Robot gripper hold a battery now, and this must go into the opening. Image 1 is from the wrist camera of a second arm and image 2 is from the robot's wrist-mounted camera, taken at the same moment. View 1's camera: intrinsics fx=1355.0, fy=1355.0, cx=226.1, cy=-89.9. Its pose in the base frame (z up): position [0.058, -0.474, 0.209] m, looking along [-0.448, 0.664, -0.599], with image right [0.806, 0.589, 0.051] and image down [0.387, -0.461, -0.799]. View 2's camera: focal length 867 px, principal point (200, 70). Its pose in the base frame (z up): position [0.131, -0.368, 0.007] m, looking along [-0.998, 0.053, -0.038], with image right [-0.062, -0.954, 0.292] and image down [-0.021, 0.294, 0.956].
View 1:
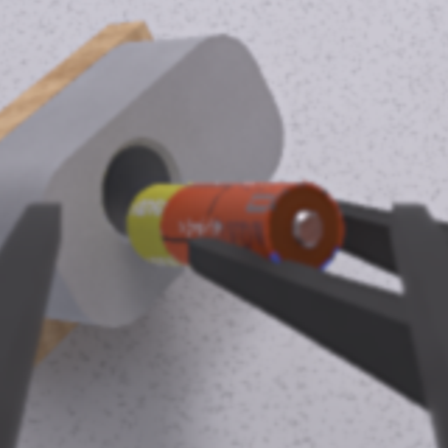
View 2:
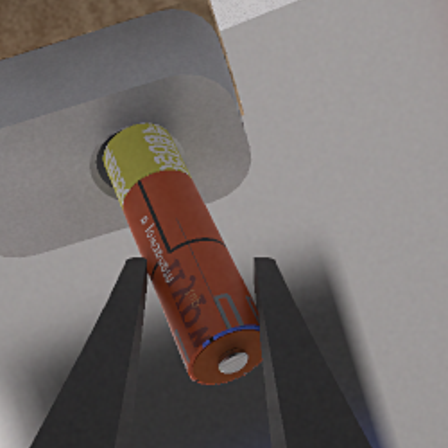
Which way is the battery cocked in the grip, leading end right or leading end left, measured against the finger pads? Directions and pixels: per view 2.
Left
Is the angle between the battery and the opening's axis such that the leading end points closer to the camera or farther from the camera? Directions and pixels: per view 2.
Closer
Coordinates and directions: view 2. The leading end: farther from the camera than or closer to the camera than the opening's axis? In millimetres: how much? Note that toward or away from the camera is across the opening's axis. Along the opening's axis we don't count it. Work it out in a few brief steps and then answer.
View 2: leading end at (137, 150), opening at (138, 165)
View 1: leading end at (161, 224), opening at (142, 191)
Let g be the gap along the axis, d the offset away from view 2's camera, and s the offset to the right in view 2
s ≈ 0.1 mm
In view 2 it looks -3.0 mm out along the axis: 0.61 g + 0.79 d = -3.0
In view 1 it looks 3.8 mm out along the axis: 0.65 g - 0.29 d - 0.7 s = 3.8
Solving: g = 3.2 mm, d = -6.2 mm
So: Closer, 6.2 mm
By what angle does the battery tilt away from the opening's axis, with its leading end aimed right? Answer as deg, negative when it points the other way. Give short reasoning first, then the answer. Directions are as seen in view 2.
Leading end at (137, 150)
50 mm back along its center line: (231, 357)
If it were straight, that would be at (154, 348)
The difference has a component of 77.5 px right
At about 6.5 px/mm, that's 77.5 / 6.5 = 11.9 mm
Its tail end leans asin(11.9 / 50) = 14° that way, so its leading end points left
So: -14
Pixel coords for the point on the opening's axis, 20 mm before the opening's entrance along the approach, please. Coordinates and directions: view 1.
(216, 193)
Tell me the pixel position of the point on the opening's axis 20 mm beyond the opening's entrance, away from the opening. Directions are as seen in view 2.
(143, 230)
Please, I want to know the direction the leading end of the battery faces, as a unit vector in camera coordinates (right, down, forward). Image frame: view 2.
[-0.35, -0.58, 0.73]
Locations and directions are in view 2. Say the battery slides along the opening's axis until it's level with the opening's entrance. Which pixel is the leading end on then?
(136, 140)
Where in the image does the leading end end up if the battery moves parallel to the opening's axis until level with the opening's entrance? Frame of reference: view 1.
(150, 223)
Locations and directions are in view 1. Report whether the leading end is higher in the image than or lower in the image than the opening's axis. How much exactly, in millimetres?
Lower, 5.7 mm
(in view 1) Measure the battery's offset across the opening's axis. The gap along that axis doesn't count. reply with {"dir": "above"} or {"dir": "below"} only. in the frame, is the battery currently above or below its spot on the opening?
{"dir": "below"}
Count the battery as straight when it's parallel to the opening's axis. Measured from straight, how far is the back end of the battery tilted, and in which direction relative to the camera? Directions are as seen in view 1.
15°, toward the camera
